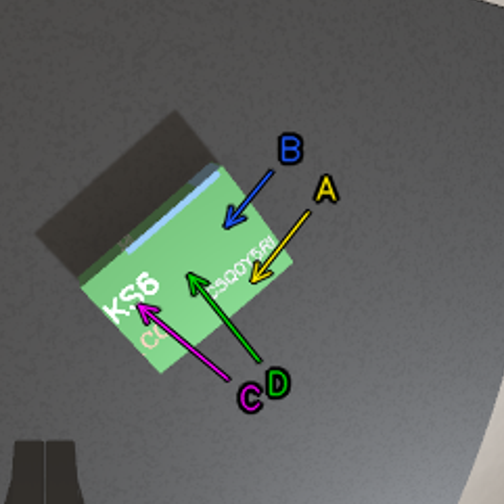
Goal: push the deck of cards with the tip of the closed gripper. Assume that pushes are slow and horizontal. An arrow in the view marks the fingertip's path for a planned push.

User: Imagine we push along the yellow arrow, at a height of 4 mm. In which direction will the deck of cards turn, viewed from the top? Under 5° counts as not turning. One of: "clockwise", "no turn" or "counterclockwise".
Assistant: clockwise
